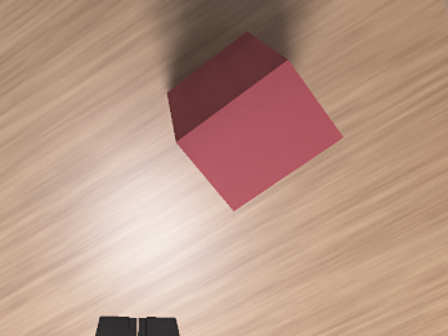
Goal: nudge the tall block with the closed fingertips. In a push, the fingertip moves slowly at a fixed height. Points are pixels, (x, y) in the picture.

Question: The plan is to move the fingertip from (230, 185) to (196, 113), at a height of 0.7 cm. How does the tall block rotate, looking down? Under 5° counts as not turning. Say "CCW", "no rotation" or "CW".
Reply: CW

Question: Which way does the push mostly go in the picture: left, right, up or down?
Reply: up
